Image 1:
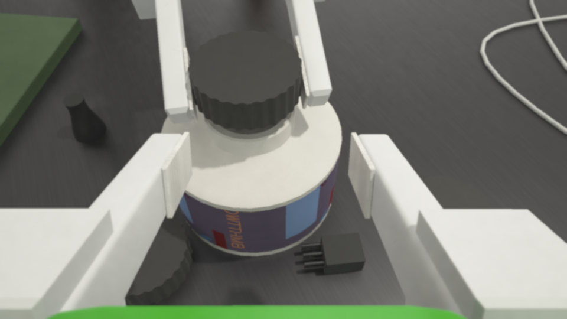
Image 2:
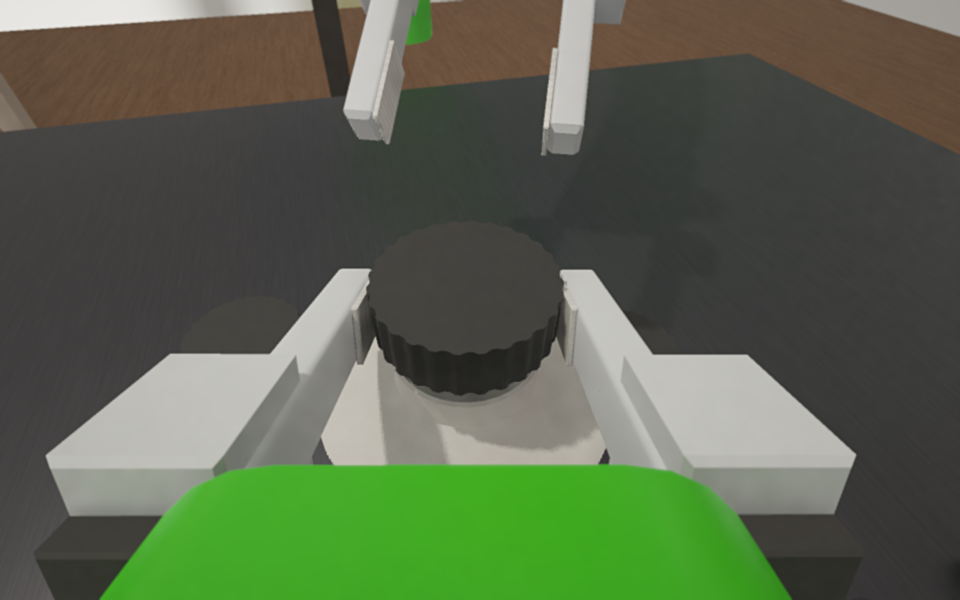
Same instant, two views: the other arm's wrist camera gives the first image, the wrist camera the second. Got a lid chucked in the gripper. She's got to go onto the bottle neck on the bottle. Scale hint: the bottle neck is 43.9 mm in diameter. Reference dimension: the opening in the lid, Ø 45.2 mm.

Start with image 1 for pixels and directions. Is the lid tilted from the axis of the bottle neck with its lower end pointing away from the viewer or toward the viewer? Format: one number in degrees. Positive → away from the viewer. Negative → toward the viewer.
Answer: 0.0
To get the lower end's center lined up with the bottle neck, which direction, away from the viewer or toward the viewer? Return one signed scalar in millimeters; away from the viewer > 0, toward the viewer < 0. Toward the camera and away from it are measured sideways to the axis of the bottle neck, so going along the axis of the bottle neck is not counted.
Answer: -1
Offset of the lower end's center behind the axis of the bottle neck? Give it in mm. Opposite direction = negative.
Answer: 1
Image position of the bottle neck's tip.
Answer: (249, 106)
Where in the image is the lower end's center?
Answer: (247, 90)
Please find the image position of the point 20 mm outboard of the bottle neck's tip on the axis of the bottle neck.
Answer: (246, 73)
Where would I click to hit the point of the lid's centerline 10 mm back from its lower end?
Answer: (246, 73)
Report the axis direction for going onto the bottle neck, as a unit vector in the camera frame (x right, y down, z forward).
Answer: [0.00, 0.62, 0.79]
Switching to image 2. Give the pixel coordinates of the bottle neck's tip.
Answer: (466, 339)
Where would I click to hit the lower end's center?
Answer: (466, 319)
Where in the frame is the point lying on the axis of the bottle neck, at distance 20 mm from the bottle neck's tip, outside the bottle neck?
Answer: (465, 289)
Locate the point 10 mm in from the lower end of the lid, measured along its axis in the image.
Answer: (465, 293)
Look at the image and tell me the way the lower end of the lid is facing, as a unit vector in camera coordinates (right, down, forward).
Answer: [-0.01, 0.71, 0.70]
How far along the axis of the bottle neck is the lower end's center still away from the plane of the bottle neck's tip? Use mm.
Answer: 9 mm
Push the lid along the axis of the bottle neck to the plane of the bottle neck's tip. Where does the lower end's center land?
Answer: (466, 341)
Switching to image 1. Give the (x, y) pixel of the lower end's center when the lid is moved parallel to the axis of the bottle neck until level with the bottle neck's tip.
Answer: (248, 105)
